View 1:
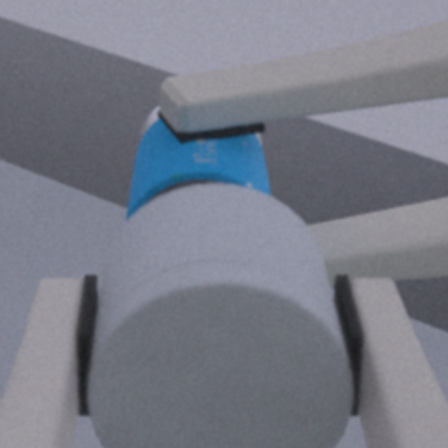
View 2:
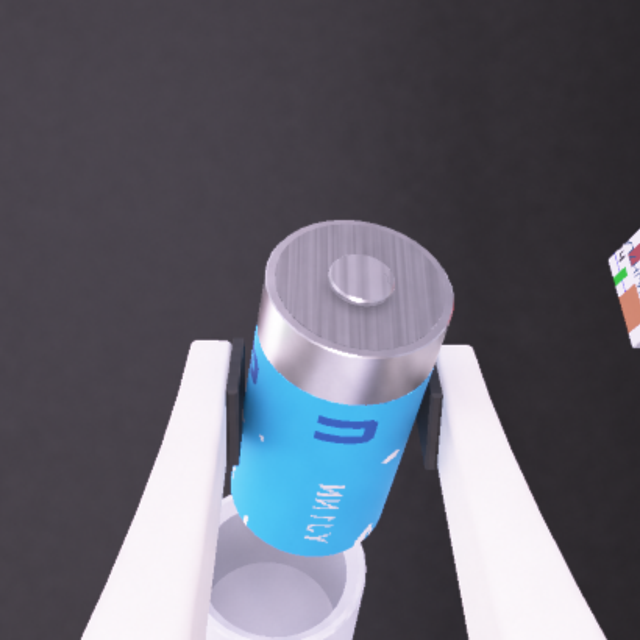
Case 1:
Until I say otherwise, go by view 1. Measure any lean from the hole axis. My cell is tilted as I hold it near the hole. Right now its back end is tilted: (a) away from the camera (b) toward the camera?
a

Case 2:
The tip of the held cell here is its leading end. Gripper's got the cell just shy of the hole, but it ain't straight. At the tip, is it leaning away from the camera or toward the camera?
Toward

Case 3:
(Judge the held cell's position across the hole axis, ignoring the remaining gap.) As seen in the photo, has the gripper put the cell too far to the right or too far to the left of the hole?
It has put it too far to the left.

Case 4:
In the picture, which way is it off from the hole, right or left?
left

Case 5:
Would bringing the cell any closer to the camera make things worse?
No

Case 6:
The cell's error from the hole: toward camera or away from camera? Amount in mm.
Away from camera, 4 mm.
